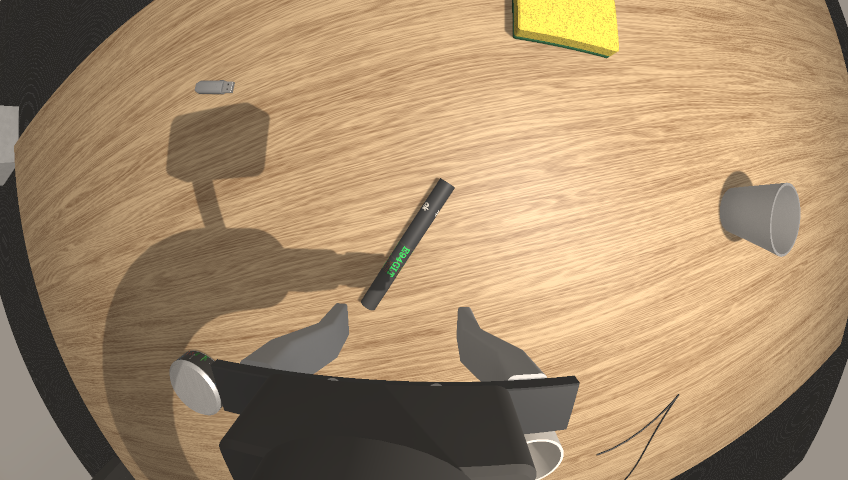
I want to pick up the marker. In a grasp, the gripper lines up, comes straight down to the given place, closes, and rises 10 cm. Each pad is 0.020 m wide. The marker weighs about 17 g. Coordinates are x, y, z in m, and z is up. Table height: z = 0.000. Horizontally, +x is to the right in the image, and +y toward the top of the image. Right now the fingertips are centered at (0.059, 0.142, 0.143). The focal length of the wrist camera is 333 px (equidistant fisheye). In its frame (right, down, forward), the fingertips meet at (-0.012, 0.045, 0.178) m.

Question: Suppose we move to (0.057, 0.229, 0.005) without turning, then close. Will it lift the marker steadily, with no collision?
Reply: No.

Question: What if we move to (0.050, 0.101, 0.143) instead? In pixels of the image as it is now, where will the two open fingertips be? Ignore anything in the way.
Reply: (341, 379) and (440, 383)

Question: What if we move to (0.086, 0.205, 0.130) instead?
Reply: (397, 203) and (507, 205)

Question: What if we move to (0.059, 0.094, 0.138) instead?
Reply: (356, 385) and (453, 389)

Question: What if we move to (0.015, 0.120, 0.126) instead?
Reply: (292, 336) and (382, 342)
